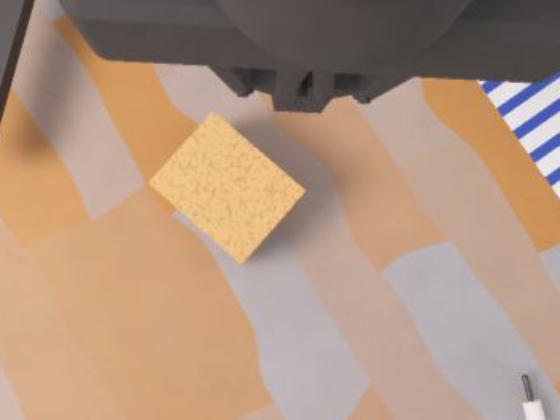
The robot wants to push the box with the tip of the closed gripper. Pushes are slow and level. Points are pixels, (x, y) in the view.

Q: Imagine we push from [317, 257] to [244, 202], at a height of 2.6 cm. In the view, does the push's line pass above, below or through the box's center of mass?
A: Through it

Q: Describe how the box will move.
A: It slides along with almost no turn.
